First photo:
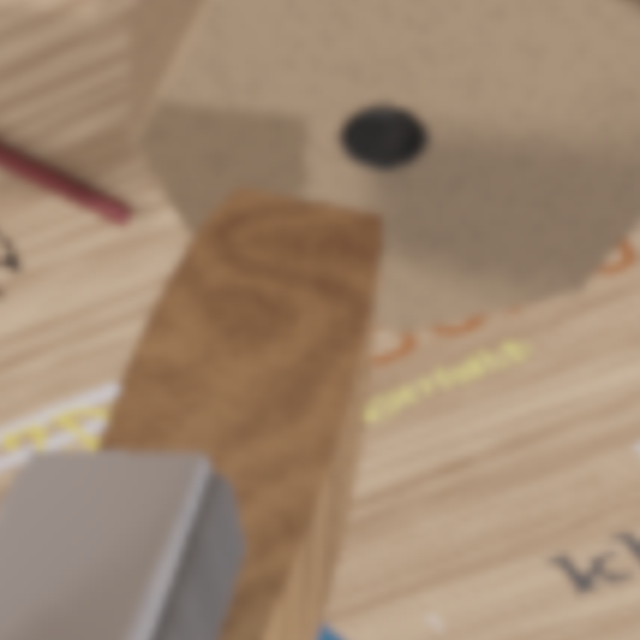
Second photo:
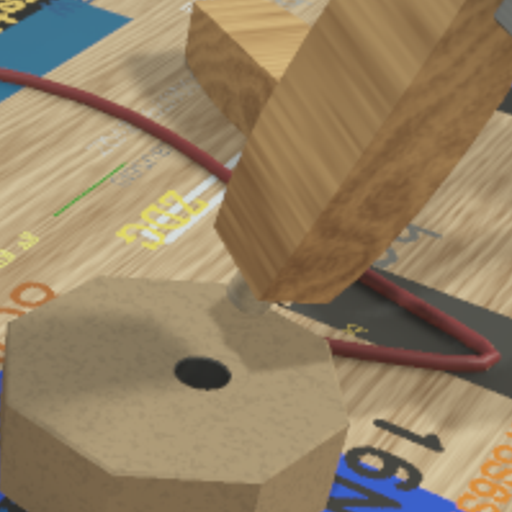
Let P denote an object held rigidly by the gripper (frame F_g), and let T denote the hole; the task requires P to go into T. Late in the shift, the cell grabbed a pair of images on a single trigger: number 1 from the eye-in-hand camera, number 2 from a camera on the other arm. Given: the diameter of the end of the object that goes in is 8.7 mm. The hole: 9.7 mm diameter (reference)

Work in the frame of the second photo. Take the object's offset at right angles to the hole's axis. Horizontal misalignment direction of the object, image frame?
right

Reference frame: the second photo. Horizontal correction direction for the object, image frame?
left

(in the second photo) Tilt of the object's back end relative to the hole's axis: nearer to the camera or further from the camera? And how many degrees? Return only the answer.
2 degrees nearer

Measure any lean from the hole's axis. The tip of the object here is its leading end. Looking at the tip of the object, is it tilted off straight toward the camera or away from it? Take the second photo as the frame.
Away

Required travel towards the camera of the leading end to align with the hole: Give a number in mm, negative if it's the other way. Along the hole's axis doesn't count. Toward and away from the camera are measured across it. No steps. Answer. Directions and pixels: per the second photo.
6.9

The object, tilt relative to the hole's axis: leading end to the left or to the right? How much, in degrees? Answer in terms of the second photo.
19 degrees left
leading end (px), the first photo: (319, 231)
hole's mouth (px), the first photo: (384, 138)
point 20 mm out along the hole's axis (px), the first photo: (398, 265)
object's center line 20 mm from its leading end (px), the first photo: (285, 333)
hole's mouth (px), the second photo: (202, 372)
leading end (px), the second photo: (246, 299)
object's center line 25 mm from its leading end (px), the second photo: (319, 191)
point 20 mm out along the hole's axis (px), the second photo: (221, 279)
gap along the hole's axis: 12.7 mm
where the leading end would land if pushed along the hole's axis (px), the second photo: (234, 356)
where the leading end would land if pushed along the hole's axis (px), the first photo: (312, 152)

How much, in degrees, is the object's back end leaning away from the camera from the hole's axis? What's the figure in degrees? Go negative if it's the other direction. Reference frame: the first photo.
-14

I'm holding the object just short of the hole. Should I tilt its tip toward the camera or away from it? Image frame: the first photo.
Toward the camera.
